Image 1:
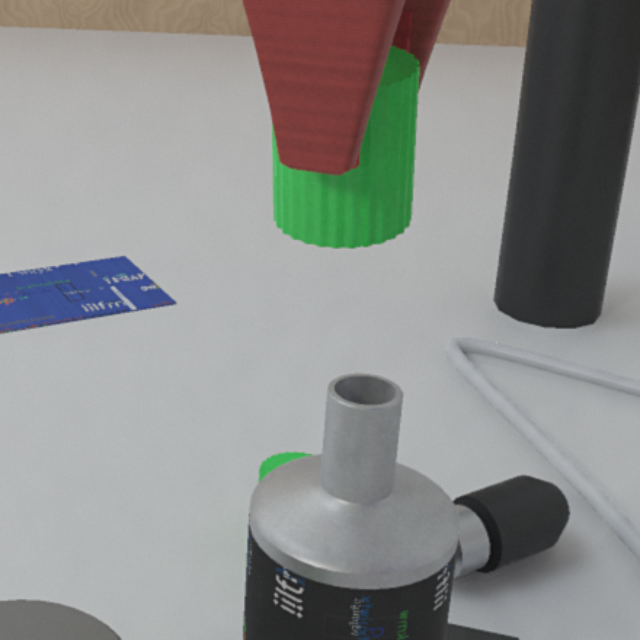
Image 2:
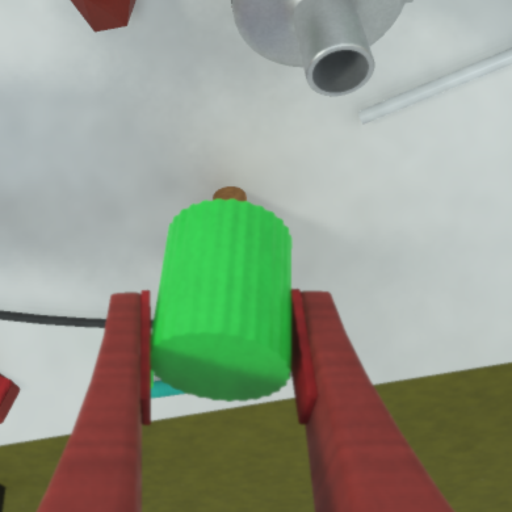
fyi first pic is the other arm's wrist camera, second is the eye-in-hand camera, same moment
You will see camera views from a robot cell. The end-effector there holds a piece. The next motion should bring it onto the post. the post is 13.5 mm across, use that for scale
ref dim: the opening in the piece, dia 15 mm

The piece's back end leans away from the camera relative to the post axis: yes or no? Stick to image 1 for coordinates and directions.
No
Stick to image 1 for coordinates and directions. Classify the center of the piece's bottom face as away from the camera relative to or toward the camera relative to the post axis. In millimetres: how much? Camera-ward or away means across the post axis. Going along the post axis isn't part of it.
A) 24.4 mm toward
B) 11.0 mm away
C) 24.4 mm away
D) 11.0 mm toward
A
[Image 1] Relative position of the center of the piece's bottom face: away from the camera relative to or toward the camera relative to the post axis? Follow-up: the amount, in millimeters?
Toward, 24.4 mm
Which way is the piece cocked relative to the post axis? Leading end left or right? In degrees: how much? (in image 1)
Right, 3°
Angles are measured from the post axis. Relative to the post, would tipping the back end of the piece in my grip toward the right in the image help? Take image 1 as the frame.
Yes
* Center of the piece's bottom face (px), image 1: [342, 216]
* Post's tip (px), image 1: [365, 390]
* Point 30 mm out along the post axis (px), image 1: [380, 230]
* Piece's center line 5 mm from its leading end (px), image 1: [342, 184]
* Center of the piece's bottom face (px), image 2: [229, 239]
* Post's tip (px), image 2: [340, 71]
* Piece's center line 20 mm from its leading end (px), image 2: [219, 350]
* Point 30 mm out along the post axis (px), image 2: [372, 185]
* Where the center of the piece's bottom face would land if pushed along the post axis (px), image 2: [213, 76]
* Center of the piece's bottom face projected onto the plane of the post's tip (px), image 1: [323, 458]
